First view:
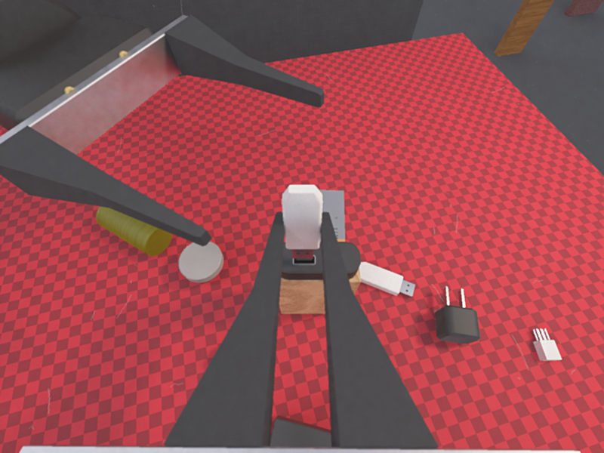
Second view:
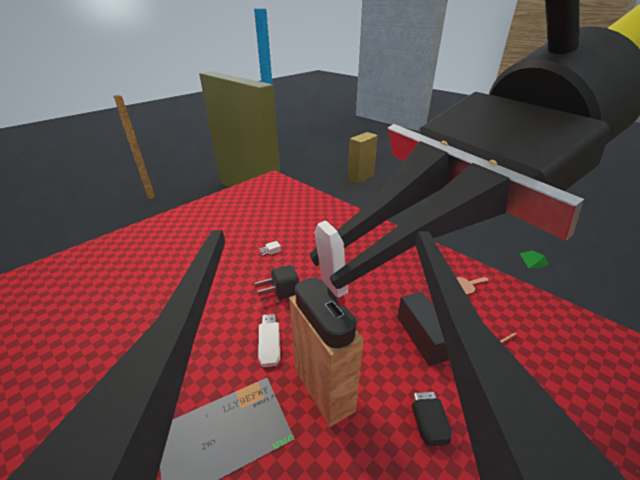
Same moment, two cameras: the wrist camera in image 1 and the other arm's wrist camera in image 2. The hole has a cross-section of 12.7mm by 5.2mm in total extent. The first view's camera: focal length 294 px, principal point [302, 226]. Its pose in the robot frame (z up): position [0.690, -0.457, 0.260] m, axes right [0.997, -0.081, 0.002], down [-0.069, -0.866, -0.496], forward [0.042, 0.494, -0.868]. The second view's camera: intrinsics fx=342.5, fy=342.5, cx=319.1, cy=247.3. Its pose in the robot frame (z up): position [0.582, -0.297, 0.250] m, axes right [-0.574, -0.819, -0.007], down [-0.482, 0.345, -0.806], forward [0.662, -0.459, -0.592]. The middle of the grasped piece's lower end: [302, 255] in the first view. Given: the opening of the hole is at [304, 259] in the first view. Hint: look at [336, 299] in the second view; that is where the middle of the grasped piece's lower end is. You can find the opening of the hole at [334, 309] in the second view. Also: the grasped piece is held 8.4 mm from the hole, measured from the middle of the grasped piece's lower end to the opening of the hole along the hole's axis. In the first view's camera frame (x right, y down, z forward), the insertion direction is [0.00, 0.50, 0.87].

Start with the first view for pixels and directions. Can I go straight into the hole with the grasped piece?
Not yet. Tilt the grasped piece's rear end 7.5° nearer to the camera, pivoting on its tip. Shift the grasped piece 0.9 mm to the right and 0.8 mm further from the camera. Then slide it straight in.
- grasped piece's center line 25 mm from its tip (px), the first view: [302, 229]
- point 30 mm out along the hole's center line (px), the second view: [335, 271]
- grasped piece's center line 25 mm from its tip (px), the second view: [332, 269]
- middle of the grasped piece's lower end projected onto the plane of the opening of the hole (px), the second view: [336, 309]
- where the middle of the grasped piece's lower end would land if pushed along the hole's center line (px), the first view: [302, 261]
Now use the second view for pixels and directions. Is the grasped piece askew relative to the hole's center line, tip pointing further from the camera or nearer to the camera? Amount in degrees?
4.6° further
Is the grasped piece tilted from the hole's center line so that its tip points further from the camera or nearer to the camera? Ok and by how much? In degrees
4.6° further
